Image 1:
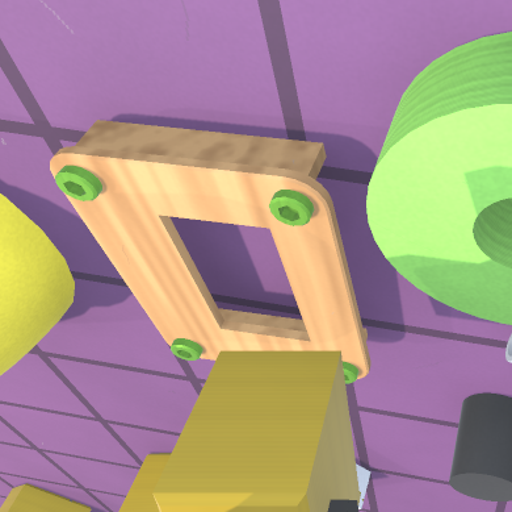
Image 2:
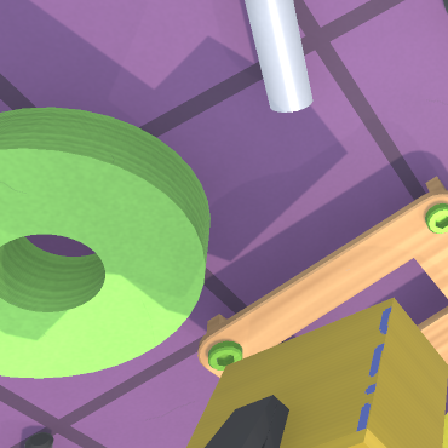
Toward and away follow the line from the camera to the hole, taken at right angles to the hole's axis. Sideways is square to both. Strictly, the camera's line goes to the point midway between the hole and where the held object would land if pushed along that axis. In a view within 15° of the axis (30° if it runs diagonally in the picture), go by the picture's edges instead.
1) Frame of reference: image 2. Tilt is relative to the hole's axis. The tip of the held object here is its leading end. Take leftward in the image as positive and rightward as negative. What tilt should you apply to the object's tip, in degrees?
19°
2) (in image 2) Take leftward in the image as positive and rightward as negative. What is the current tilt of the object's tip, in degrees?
-19°
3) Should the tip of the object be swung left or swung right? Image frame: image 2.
It should be swung left.
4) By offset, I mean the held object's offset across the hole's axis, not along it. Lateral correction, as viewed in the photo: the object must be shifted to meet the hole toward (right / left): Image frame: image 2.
Right
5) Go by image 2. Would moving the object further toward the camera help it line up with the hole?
No
